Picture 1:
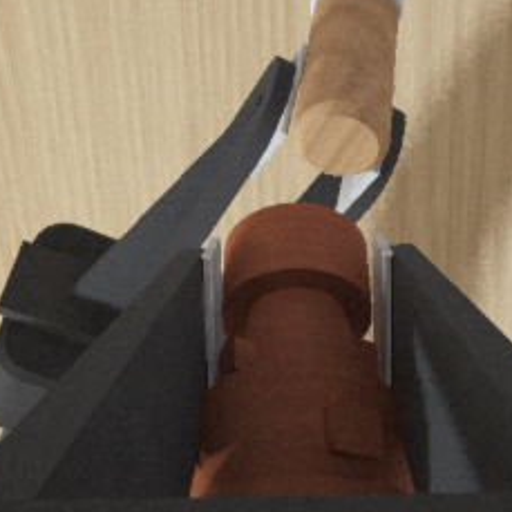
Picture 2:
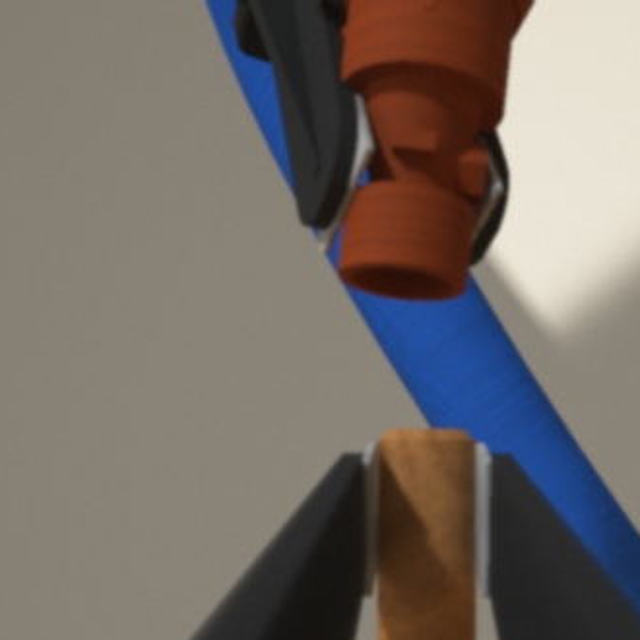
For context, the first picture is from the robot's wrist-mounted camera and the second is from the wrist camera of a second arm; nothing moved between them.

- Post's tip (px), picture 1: (339, 146)
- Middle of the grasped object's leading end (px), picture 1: (295, 252)
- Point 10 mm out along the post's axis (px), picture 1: (335, 183)
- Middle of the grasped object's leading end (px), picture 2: (401, 284)
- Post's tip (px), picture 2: (426, 430)
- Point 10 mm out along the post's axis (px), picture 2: (426, 377)
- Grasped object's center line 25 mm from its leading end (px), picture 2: (416, 153)
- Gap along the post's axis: 26.8 mm
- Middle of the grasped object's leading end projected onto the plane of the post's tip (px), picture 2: (401, 429)
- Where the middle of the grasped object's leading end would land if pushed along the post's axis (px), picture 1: (311, 147)
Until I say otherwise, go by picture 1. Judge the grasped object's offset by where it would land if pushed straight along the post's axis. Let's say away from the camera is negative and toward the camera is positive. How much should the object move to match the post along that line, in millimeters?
+1.0 mm
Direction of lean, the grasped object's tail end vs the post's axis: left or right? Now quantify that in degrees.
7° right
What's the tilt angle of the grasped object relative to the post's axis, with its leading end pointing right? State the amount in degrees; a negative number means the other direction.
-7
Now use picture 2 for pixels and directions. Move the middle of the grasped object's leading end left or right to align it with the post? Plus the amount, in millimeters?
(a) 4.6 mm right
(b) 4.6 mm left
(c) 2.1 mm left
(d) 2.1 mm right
a
